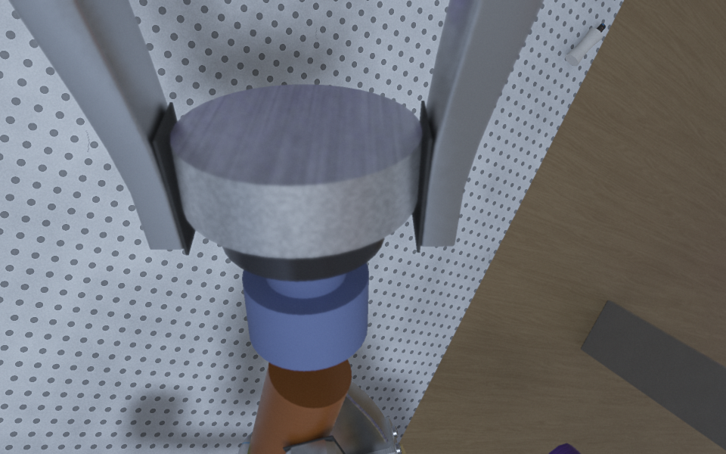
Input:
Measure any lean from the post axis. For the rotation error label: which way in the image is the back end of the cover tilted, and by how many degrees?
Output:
Left, 14°
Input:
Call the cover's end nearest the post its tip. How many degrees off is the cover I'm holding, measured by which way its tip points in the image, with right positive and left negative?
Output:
14°
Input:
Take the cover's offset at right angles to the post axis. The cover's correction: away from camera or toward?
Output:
Toward the camera.
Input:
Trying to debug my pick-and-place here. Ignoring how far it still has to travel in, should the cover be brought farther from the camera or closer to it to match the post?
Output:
Closer
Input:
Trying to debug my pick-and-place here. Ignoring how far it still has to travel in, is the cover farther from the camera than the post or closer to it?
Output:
Farther
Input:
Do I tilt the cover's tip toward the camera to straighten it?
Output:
No.
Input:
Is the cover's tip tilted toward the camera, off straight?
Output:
Yes.
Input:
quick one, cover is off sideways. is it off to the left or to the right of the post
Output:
to the left
